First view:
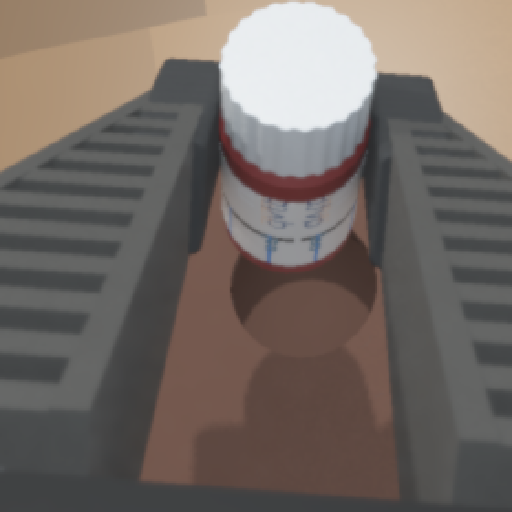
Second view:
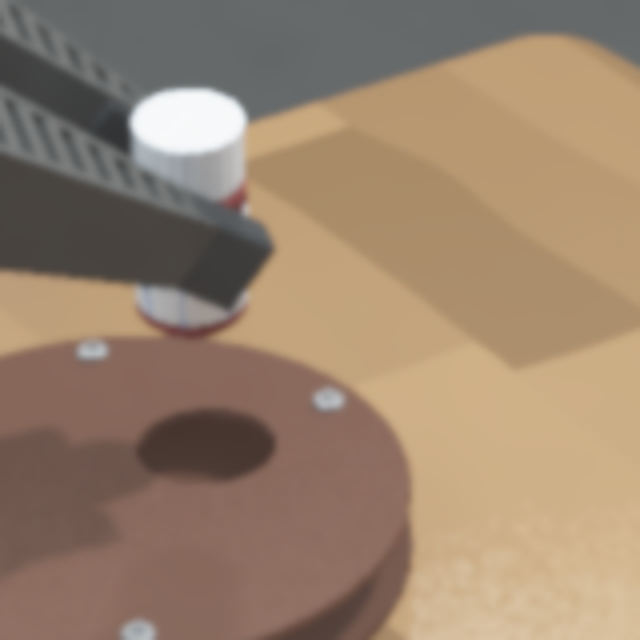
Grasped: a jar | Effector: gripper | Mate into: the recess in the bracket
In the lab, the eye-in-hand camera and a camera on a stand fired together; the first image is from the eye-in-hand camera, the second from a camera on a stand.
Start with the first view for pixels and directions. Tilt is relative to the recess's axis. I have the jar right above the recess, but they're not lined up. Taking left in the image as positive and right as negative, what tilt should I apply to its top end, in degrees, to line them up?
7°

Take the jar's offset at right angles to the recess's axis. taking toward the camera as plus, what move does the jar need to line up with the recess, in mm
-1 mm

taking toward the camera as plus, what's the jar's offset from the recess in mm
+1 mm
